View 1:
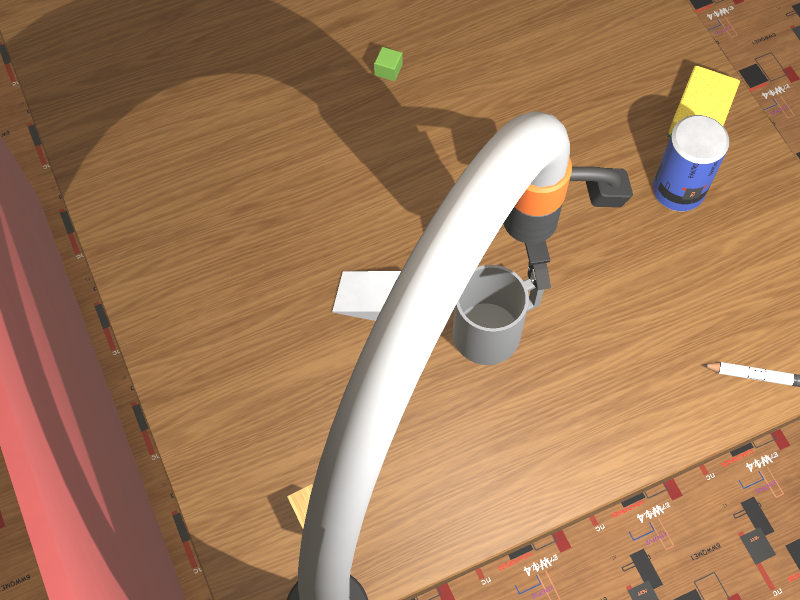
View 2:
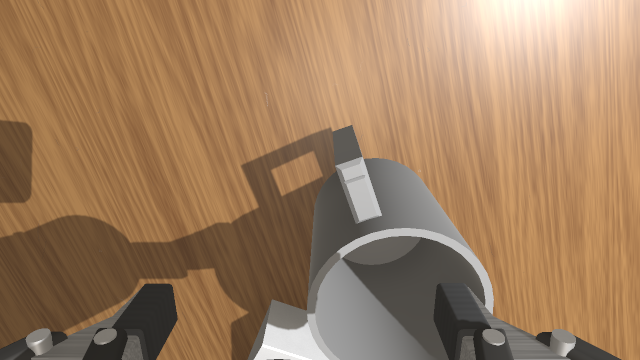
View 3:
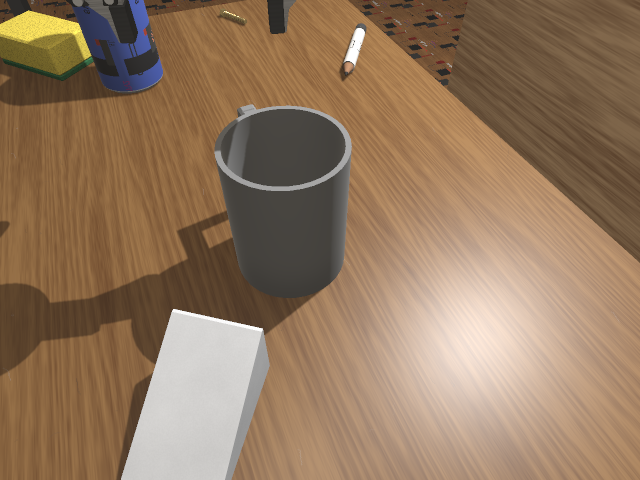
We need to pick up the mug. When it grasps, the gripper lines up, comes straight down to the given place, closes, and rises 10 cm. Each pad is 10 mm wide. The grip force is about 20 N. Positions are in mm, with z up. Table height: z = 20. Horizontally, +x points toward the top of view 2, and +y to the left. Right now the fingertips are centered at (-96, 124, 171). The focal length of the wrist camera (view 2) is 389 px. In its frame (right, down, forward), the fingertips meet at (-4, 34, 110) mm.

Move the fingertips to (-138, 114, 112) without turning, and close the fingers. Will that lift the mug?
Yes.

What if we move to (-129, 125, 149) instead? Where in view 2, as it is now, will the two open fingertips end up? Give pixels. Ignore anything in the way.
(206, 339) and (407, 340)

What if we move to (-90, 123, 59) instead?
(251, 165) and (383, 165)

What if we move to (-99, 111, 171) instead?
(224, 313) and (480, 313)

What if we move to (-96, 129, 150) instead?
(185, 262) and (404, 262)
